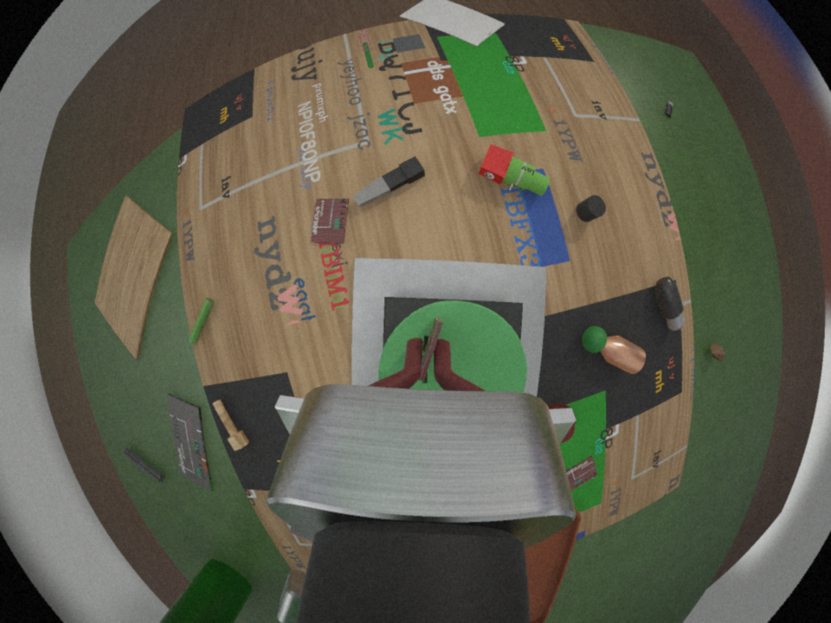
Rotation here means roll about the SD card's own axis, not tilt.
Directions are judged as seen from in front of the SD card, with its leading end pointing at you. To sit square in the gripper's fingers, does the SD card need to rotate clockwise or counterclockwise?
Clockwise
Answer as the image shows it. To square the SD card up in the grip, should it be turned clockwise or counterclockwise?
Counterclockwise
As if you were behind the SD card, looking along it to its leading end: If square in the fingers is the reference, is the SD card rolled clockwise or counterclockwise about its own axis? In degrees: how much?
15° clockwise
